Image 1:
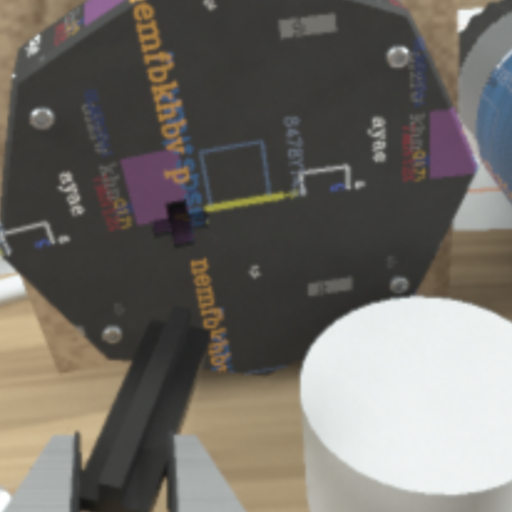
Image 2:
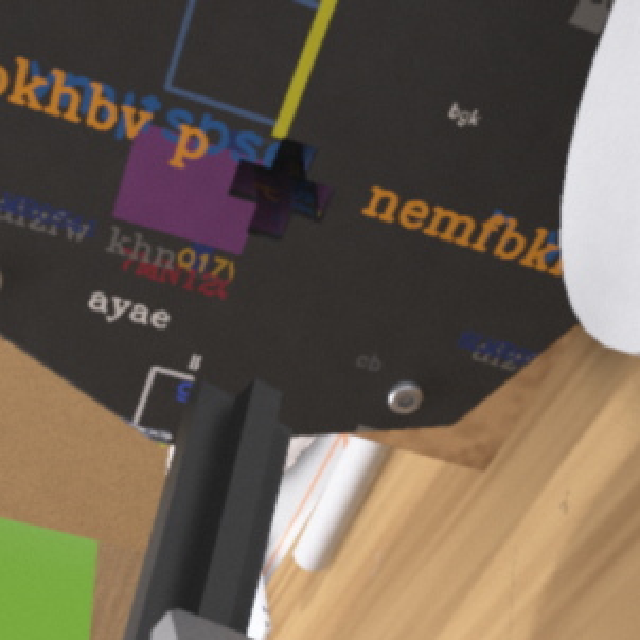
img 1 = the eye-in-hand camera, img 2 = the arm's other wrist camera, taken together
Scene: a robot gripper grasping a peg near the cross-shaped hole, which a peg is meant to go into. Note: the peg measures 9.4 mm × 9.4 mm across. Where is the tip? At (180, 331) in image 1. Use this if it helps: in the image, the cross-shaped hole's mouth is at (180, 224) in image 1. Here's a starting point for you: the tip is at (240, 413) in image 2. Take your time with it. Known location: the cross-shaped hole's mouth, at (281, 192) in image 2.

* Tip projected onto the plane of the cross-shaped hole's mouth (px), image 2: (231, 203)
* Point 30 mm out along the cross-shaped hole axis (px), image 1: (198, 324)
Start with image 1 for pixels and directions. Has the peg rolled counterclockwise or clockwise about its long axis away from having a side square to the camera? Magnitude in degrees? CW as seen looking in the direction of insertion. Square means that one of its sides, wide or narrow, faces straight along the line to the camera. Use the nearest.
14 deg counterclockwise
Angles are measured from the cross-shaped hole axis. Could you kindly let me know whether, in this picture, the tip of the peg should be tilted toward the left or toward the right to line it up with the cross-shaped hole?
The tip should be tilted toward the left.
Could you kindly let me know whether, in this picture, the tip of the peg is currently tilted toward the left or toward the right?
The tip is tilted toward the right.
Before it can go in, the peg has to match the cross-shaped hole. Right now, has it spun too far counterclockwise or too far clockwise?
clockwise
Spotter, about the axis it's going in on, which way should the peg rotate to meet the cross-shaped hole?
Counterclockwise
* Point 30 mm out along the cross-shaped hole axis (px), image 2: (297, 358)
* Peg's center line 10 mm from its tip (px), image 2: (217, 506)
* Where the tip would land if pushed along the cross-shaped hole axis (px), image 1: (161, 207)
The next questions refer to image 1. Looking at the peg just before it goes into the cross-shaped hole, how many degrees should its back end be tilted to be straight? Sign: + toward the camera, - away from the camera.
-7°
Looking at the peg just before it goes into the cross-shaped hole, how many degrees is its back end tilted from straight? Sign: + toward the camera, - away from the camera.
+7°
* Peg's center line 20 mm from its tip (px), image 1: (146, 419)
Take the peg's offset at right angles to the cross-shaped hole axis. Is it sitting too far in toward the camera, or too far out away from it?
Too far in toward the camera
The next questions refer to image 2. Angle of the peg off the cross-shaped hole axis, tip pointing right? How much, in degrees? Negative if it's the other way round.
14
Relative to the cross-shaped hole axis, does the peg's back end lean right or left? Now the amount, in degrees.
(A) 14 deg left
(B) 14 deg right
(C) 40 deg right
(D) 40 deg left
A
